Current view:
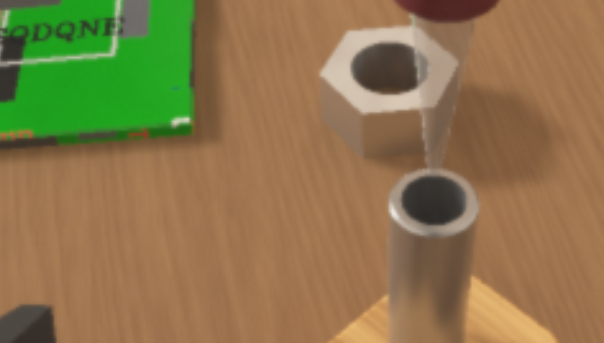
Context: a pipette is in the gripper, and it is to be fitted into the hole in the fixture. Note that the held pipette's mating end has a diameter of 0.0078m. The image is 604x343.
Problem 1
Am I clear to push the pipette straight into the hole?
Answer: Yes. It's lined up and straight, so guide it straight in.
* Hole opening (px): (434, 199)
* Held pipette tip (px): (433, 172)
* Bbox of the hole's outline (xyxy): [401, 175, 467, 225]
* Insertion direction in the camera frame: [-0.05, 0.70, 0.71]
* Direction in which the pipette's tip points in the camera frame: [-0.05, 0.70, 0.71]
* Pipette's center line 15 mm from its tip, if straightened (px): (439, 84)
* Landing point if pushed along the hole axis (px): (432, 199)
